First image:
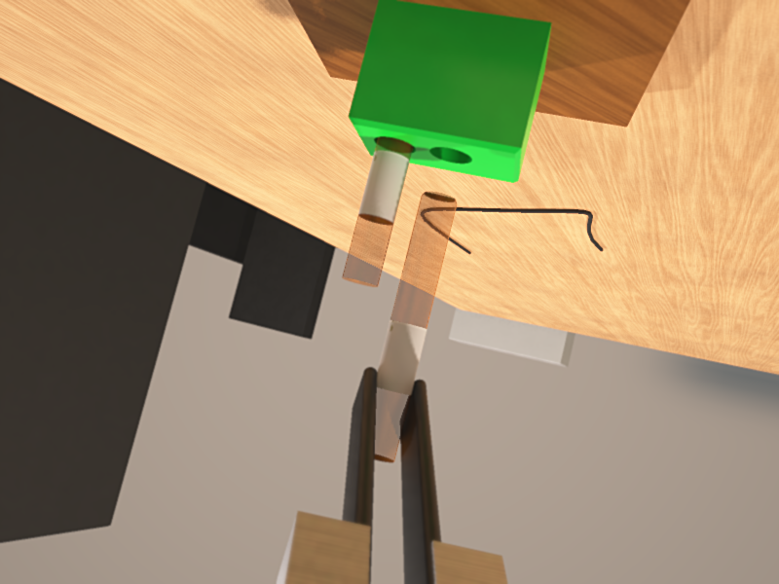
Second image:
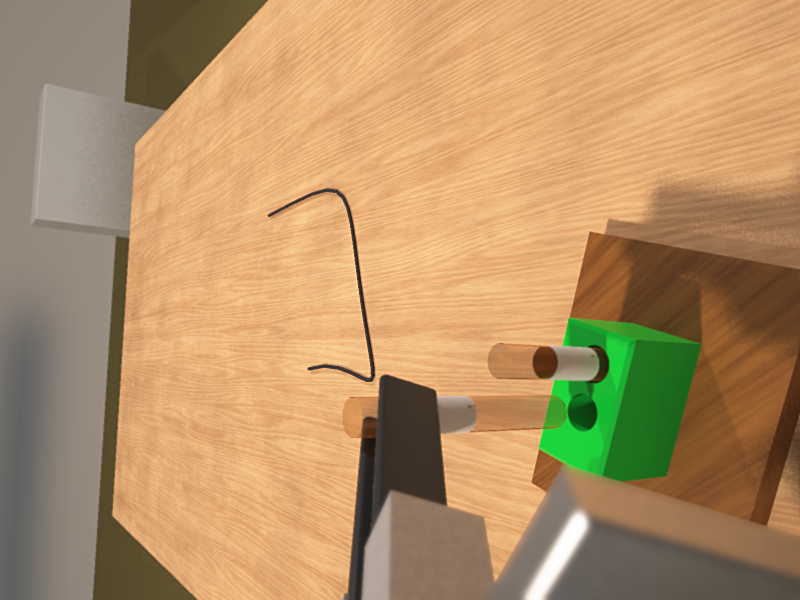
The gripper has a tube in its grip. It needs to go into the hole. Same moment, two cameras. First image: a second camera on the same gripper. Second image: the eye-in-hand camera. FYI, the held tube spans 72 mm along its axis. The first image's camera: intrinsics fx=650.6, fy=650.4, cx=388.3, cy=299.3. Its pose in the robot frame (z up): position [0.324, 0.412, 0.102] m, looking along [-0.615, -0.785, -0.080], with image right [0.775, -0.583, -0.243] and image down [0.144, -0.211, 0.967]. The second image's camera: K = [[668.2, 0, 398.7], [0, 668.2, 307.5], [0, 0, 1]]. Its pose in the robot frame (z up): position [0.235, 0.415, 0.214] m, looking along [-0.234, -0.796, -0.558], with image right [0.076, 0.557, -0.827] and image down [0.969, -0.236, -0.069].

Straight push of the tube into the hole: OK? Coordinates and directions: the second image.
Yes. It's lined up and straight, so slide it straight in.
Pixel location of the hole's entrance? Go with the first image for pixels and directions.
(450, 155)
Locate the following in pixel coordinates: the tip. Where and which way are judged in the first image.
(439, 196)
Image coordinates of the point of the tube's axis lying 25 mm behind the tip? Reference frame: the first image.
(417, 285)
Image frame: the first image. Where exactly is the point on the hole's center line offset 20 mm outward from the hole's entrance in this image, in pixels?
(433, 225)
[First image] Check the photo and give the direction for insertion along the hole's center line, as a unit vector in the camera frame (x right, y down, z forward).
[0.24, -0.97, 0.08]
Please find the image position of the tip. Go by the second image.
(555, 411)
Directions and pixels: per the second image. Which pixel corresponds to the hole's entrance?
(582, 412)
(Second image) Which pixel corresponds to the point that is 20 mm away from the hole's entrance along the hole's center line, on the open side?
(536, 413)
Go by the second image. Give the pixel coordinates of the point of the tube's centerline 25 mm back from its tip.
(494, 413)
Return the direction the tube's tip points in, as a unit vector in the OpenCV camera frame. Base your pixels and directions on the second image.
[0.83, 0.07, 0.56]
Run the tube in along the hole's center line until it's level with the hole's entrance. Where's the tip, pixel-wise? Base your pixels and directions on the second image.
(581, 411)
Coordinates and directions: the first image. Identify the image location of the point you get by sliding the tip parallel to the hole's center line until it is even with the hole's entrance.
(449, 155)
